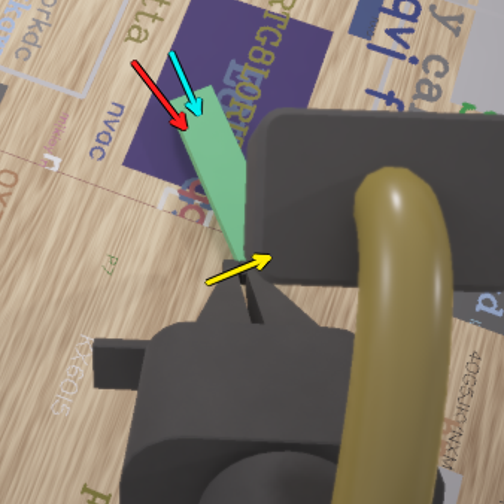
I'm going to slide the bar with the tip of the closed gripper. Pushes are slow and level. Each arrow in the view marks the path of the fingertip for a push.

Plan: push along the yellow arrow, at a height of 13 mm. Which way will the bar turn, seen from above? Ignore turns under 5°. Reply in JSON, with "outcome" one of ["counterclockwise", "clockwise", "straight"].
{"outcome": "counterclockwise"}
